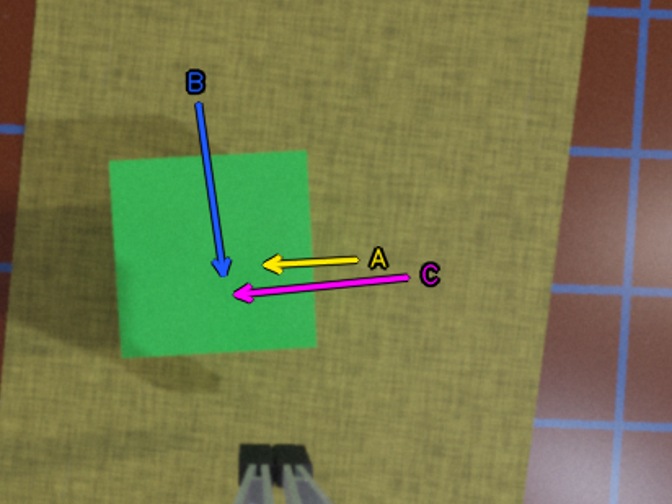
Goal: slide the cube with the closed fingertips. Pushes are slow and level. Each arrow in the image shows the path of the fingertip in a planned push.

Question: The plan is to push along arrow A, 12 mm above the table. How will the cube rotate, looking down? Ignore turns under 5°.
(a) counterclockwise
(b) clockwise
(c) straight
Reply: c
